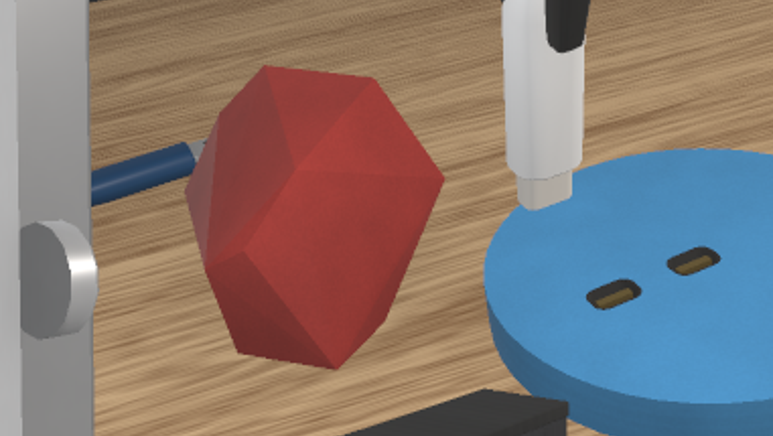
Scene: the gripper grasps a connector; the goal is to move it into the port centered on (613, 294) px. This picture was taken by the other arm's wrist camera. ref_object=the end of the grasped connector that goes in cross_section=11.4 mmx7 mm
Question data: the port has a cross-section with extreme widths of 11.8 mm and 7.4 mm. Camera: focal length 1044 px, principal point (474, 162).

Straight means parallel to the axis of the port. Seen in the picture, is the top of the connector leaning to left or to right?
right
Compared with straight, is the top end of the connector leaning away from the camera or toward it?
Toward
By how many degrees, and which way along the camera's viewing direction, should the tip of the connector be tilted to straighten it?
7° toward the camera
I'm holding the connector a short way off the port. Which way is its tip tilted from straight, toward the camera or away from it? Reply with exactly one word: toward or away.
away
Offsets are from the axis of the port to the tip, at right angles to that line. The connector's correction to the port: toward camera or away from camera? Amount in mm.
Away from camera, 9 mm.
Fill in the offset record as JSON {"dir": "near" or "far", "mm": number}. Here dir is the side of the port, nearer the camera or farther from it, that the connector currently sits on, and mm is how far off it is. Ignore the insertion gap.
{"dir": "near", "mm": 9}
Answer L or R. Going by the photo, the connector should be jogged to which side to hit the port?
R
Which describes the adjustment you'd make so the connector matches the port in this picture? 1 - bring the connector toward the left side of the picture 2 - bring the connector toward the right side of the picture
2
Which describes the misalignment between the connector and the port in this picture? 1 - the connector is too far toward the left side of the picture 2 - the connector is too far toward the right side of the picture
1
